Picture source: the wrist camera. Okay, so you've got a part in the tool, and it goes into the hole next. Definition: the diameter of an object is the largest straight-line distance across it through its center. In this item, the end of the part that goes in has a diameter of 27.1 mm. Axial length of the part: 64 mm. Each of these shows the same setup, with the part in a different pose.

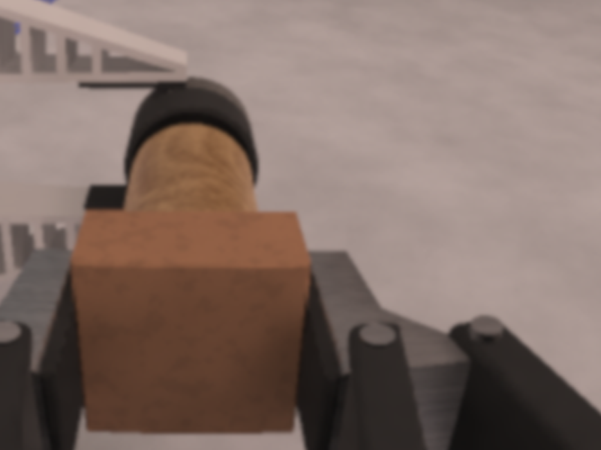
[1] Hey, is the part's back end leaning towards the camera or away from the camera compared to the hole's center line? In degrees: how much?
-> 0.0°
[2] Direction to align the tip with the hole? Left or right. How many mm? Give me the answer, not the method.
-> 0.0 mm
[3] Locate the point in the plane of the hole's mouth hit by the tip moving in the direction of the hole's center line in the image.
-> [191, 169]

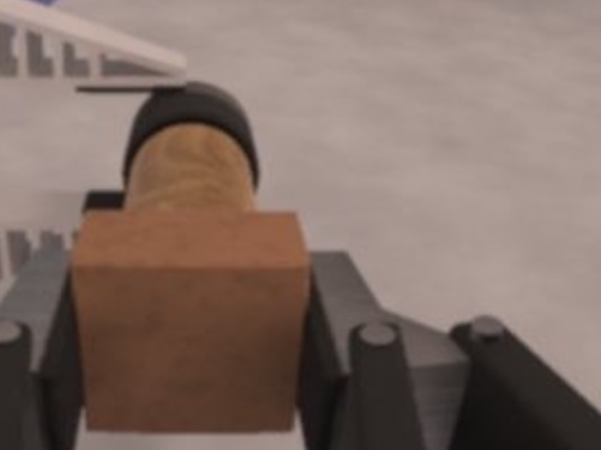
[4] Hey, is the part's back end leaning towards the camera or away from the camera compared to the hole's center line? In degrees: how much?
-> 0.0°
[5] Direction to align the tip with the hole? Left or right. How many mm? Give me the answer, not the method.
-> 0.0 mm
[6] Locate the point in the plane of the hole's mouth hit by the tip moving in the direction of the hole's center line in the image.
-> [190, 175]

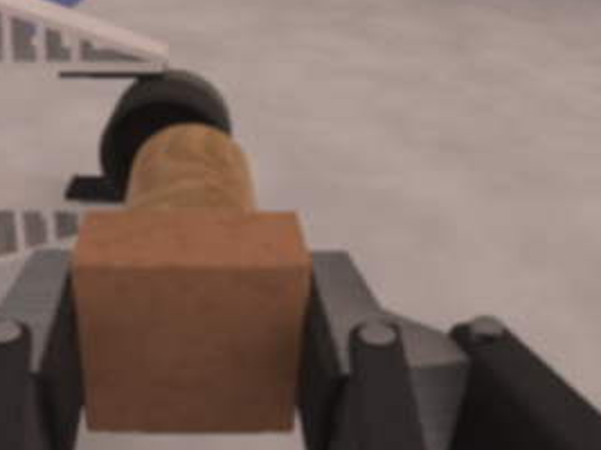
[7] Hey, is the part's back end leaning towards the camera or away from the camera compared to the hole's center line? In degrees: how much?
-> 0.7° away
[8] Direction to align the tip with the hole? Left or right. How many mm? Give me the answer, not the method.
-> 6.9 mm left
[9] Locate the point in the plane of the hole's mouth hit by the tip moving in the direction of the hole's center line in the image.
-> [192, 167]

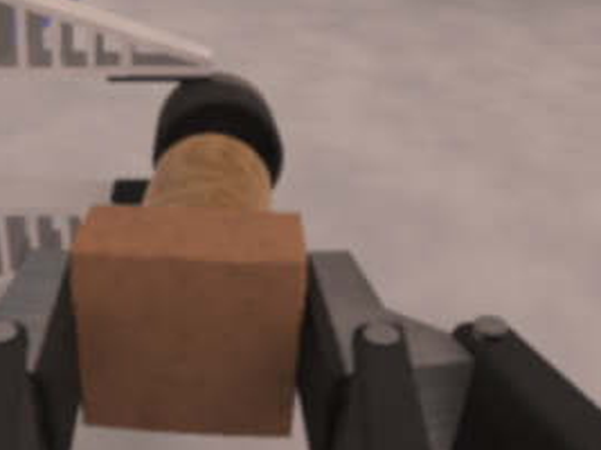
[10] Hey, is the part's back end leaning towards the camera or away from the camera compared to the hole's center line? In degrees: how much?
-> 1.9° towards
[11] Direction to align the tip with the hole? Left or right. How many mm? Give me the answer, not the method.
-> 2.2 mm right
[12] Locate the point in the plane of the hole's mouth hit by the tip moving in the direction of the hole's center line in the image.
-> [209, 172]

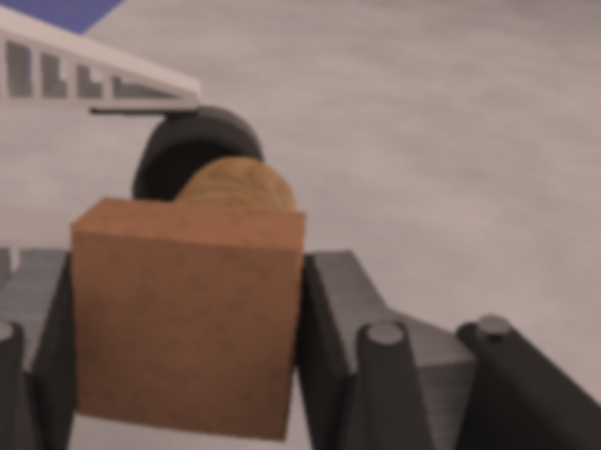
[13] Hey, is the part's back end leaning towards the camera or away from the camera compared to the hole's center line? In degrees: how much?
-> 6.6° towards
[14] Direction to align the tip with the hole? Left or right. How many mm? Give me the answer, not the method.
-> 9.2 mm left
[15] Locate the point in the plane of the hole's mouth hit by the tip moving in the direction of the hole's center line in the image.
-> [238, 209]
